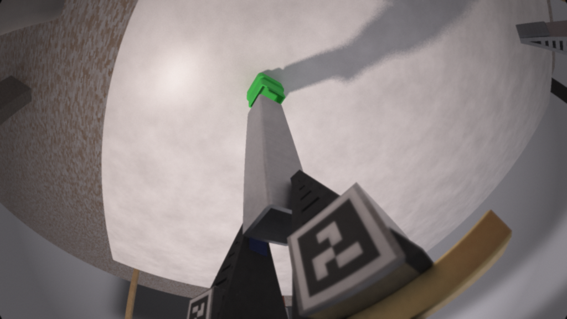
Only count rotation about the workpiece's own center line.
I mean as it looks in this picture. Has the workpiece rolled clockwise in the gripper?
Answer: no
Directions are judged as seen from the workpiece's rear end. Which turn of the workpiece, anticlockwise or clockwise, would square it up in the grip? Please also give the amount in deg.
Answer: 13° clockwise
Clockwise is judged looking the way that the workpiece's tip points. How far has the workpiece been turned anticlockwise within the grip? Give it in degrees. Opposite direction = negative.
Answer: 13
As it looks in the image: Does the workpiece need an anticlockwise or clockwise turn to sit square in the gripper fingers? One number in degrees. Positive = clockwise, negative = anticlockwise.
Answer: 13
